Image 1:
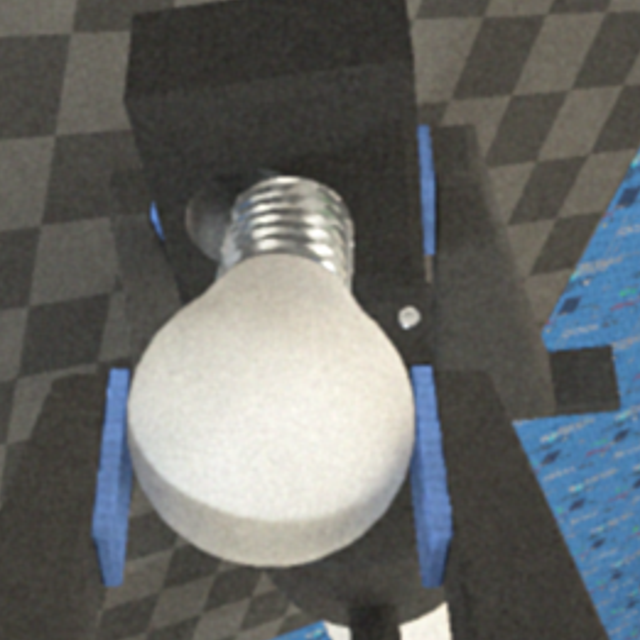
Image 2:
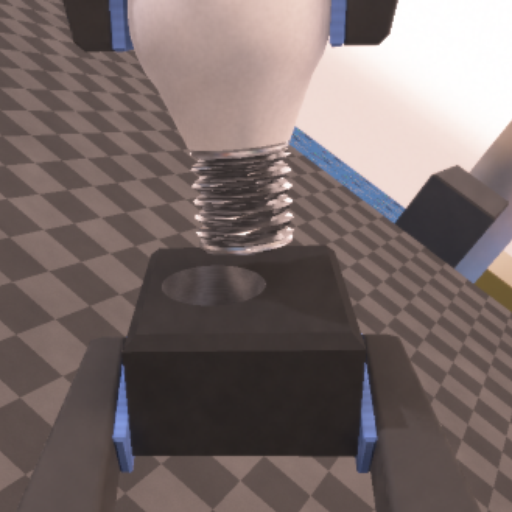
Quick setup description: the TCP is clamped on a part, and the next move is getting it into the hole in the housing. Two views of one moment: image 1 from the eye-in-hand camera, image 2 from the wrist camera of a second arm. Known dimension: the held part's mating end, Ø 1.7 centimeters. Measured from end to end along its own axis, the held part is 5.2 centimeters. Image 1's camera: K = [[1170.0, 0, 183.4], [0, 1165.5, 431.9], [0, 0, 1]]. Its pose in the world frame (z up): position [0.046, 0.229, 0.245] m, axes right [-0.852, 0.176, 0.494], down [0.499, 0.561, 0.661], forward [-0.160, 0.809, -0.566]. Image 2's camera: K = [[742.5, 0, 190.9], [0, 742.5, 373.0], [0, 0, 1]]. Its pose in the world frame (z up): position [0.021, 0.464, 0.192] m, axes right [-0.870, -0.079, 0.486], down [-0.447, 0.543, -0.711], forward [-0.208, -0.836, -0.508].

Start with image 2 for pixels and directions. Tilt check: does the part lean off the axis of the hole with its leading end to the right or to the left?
right
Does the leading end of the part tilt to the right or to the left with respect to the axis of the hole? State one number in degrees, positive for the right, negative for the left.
3
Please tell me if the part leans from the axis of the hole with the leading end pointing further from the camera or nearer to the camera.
nearer
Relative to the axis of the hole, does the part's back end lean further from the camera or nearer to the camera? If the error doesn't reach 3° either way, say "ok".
further
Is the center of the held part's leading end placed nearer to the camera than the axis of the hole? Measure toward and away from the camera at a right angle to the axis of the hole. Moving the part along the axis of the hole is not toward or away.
no
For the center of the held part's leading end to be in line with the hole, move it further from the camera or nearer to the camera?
nearer
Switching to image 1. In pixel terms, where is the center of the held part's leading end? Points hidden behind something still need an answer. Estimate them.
(289, 226)
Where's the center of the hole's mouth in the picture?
(251, 220)
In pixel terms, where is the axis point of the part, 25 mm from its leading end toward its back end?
(276, 352)
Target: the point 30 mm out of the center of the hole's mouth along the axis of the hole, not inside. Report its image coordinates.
(250, 384)
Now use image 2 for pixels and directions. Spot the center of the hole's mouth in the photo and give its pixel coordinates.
(213, 284)
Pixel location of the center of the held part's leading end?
(245, 244)
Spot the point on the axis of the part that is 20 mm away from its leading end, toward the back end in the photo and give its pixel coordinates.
(237, 124)
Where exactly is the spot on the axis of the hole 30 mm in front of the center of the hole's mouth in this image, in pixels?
(208, 105)
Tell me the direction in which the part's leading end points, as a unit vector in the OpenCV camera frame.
[0.10, 0.92, 0.39]
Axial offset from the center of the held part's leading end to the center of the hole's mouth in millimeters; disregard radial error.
6 mm
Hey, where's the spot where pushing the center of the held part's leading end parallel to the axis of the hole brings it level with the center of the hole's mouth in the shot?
(245, 276)
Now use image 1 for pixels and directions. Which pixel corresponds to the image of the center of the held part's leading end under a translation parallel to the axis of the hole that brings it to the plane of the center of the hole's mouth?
(288, 195)
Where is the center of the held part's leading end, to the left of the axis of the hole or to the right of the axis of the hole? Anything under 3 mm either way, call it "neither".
right
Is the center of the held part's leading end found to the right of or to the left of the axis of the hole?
right
